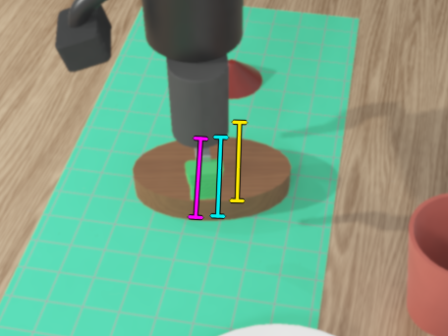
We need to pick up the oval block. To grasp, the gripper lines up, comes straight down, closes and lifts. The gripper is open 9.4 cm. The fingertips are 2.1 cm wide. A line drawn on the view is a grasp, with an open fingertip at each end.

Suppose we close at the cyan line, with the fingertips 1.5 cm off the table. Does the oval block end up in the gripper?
Yes.
